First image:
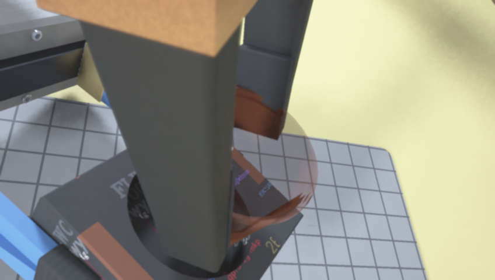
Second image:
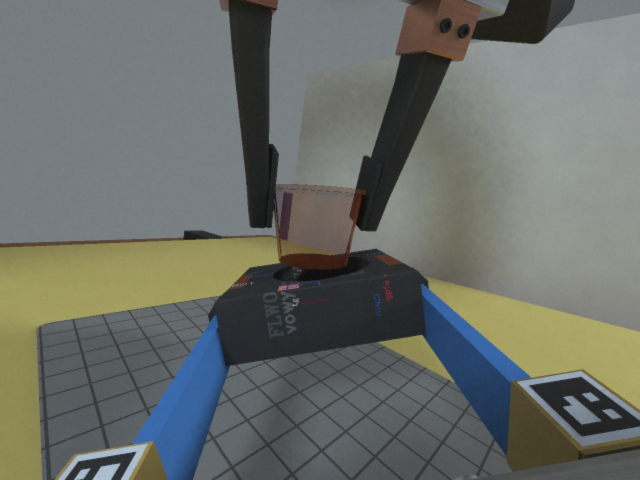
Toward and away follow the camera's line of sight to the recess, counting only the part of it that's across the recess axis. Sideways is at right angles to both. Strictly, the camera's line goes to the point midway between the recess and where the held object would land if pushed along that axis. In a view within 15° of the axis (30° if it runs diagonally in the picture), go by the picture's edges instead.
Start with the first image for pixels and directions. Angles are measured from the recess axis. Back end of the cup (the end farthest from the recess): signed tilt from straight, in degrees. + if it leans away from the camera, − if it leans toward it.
-11°
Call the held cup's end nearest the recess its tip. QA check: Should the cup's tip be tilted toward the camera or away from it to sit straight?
The tip should be tilted 11° toward the camera.
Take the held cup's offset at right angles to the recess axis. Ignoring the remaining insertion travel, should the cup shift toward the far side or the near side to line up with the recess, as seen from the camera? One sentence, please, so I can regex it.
It should shift toward the near side.
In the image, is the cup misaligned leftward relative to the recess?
No
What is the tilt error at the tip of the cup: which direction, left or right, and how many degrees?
Right, 3°
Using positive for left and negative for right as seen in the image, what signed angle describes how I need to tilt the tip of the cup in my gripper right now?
3°
